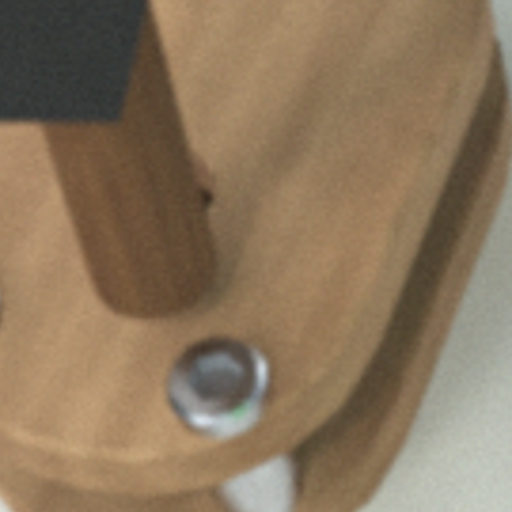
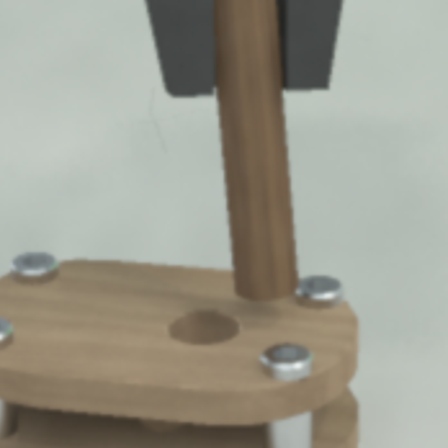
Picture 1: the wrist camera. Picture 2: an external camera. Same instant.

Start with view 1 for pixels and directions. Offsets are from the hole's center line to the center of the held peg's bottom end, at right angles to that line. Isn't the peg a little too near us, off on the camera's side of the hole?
Yes

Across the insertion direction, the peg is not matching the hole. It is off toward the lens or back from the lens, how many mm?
Toward the lens, 7.0 mm.

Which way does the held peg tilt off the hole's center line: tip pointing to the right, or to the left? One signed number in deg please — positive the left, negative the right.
4

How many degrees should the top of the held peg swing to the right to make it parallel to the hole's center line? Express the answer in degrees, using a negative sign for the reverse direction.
-4

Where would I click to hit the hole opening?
(145, 193)

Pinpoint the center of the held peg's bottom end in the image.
(153, 266)

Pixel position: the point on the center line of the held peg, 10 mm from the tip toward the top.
(119, 150)

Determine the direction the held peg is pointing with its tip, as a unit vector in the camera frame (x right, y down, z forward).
[0.19, 0.65, 0.74]

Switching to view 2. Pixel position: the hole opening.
(203, 327)

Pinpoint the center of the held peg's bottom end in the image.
(266, 287)

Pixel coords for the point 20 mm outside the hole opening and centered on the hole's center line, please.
(198, 151)

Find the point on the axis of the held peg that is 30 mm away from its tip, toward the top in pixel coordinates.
(242, 14)

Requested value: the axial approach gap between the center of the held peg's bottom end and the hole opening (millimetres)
3.3 mm

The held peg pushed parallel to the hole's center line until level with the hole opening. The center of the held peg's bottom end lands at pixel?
(267, 315)

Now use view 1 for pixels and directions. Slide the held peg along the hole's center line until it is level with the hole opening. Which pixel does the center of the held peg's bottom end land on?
(166, 299)

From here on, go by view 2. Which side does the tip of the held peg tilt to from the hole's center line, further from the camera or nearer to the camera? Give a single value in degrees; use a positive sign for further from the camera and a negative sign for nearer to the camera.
-2
